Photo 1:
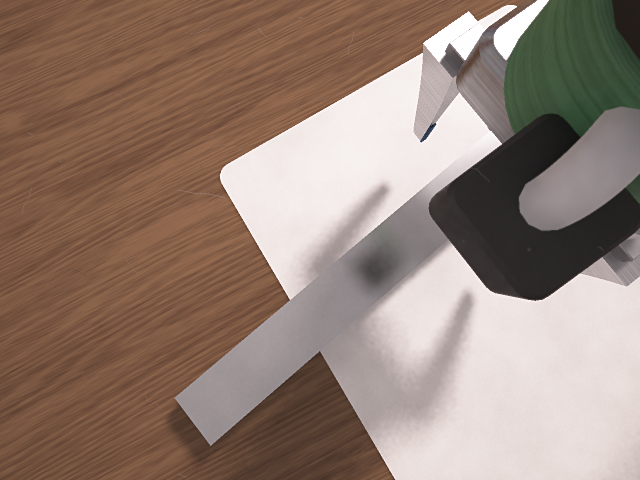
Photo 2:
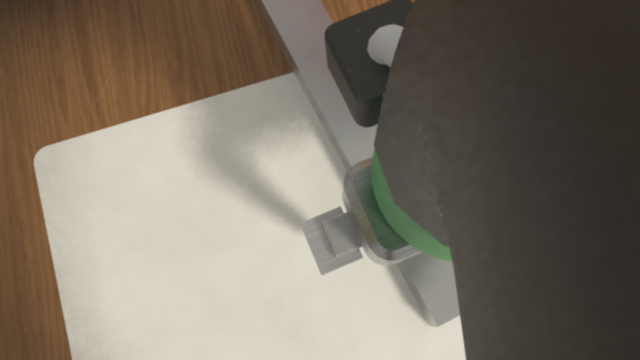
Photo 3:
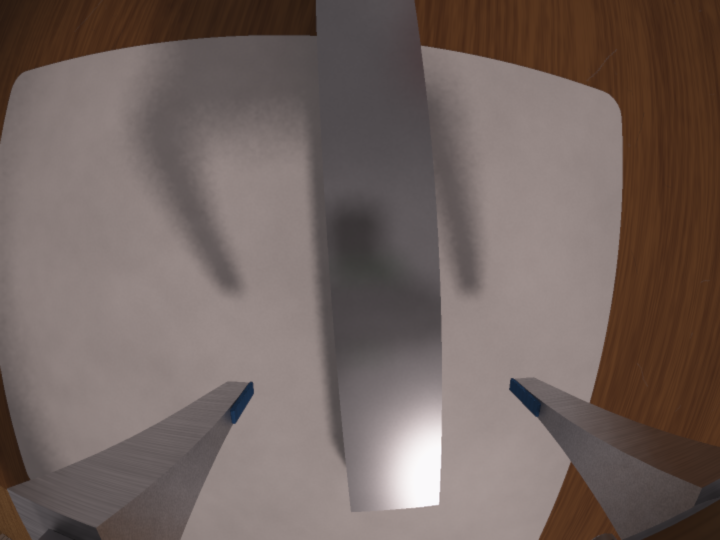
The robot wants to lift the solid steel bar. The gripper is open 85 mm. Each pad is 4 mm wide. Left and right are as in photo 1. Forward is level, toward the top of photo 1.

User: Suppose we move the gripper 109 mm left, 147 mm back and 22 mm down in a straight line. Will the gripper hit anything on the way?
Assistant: Yes
